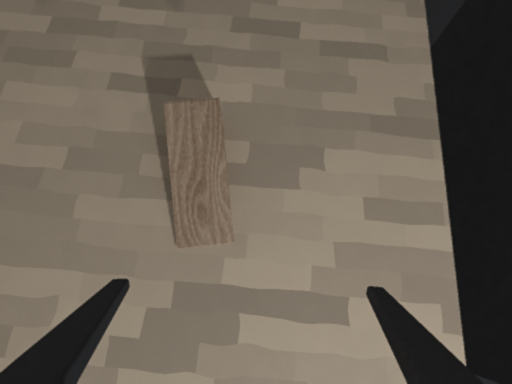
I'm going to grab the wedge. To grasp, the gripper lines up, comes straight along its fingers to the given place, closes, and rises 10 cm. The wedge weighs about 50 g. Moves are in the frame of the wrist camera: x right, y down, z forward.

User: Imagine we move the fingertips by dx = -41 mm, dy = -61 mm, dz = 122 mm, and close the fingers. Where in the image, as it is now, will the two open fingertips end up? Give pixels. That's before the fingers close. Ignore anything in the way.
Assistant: [141, 157] and [258, 161]

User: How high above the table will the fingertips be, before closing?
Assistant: 20 mm

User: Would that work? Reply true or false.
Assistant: false
